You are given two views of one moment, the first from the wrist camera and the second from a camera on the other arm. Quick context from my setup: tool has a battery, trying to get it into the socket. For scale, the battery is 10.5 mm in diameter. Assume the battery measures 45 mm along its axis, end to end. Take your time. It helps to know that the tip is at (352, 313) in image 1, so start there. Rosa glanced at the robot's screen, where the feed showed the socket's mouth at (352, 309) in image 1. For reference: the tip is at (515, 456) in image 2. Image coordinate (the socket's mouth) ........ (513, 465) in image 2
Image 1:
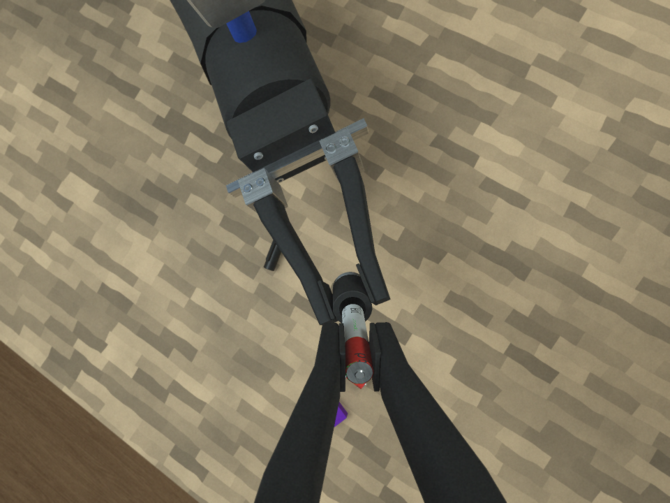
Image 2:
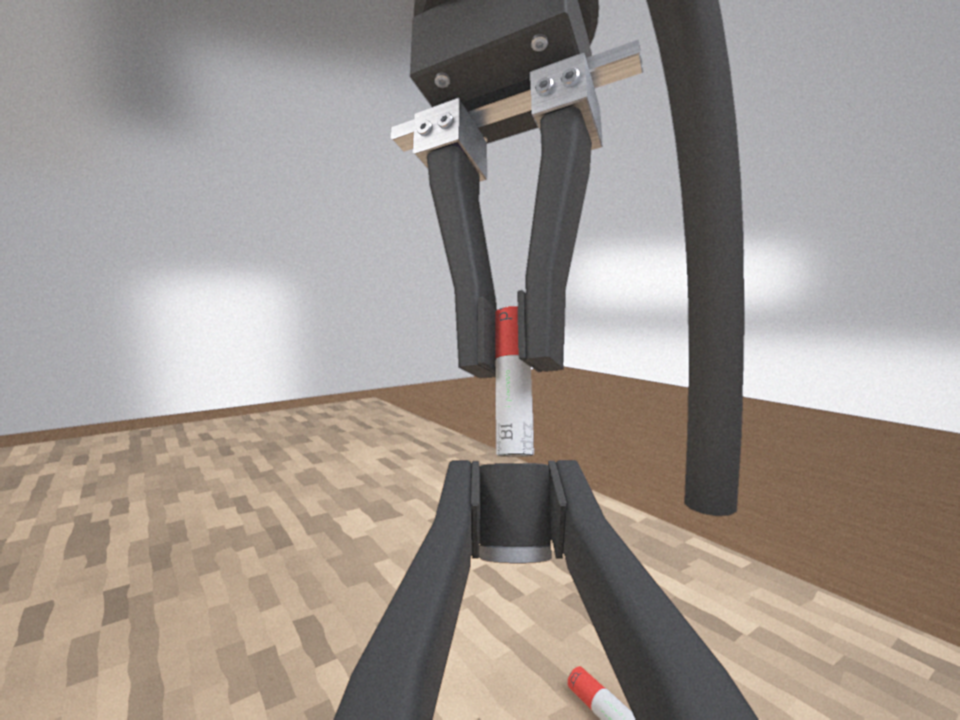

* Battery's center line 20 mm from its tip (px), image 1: (355, 336)
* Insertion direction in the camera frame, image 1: [-0.01, -0.32, 0.95]
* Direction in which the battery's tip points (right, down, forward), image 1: [-0.01, -0.32, 0.95]
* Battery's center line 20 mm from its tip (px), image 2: (513, 387)
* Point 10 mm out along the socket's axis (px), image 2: (513, 429)
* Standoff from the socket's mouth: 2.6 mm
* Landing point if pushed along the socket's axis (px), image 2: (515, 465)
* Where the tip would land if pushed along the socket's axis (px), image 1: (352, 310)

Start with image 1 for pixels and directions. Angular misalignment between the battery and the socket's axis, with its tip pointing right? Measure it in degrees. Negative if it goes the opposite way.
0.0

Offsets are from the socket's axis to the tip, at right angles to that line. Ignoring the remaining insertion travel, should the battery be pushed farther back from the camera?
No.

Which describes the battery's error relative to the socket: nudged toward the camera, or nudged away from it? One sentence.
It's nudged away from the camera.

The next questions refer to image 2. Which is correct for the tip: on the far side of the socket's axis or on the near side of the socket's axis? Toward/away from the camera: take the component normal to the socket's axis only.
Far side

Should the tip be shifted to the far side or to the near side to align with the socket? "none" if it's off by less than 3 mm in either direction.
none
